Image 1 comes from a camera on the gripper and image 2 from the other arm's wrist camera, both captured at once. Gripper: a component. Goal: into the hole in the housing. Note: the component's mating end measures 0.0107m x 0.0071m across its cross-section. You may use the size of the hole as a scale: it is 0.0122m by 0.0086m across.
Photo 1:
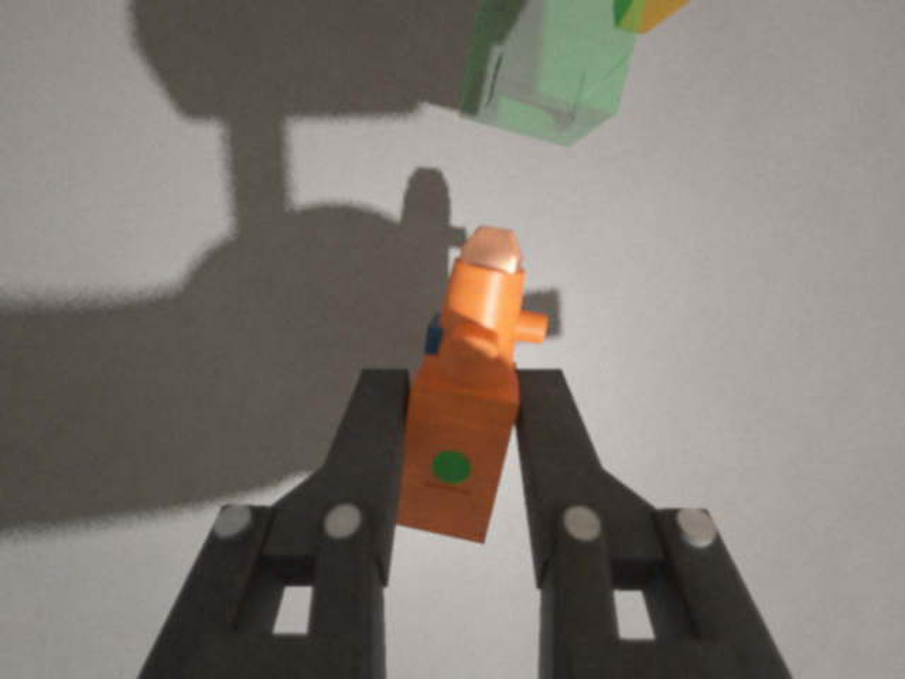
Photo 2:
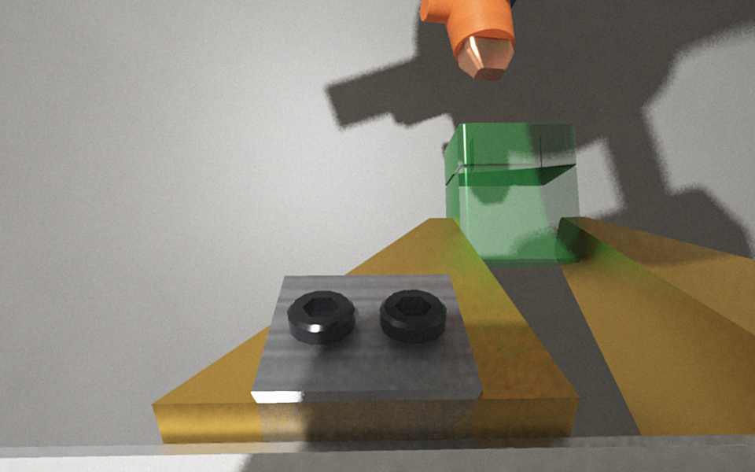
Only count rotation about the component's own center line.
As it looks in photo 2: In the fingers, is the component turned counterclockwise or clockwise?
Clockwise
